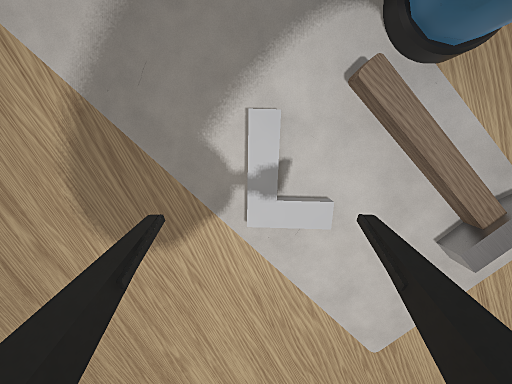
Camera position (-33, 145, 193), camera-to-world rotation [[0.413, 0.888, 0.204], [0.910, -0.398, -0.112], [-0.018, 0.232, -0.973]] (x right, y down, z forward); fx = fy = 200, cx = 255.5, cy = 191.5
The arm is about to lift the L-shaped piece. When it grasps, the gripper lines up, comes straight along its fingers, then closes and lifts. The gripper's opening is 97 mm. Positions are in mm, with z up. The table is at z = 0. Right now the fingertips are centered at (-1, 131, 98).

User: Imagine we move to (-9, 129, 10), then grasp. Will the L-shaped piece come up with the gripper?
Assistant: Yes.
